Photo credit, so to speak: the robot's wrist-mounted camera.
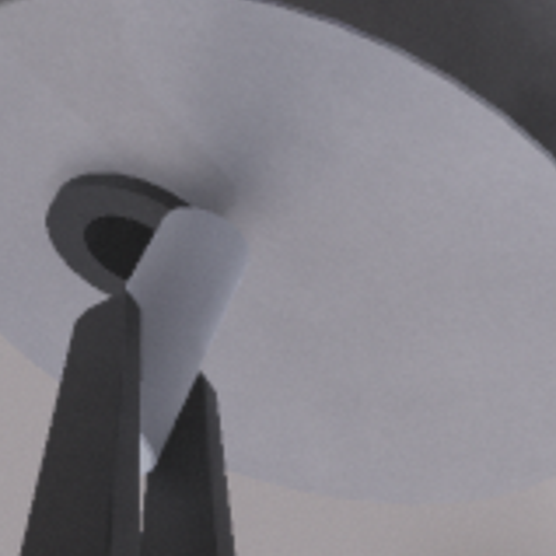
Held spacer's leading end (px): [205, 242]
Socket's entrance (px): [131, 251]
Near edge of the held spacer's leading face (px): [218, 215]
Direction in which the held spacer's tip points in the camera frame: [0.41, -0.60, 0.69]
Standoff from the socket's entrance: 1.9 mm
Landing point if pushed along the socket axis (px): [212, 226]
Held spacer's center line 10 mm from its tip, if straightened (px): [167, 329]
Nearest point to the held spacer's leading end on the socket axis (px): [124, 266]
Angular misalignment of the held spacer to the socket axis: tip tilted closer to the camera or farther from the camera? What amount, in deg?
Farther, 1 degree
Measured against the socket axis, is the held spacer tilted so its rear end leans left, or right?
Left
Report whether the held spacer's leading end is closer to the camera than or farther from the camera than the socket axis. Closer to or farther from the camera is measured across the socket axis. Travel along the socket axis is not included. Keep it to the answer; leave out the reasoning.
Closer
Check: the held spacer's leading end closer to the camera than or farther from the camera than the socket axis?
Closer
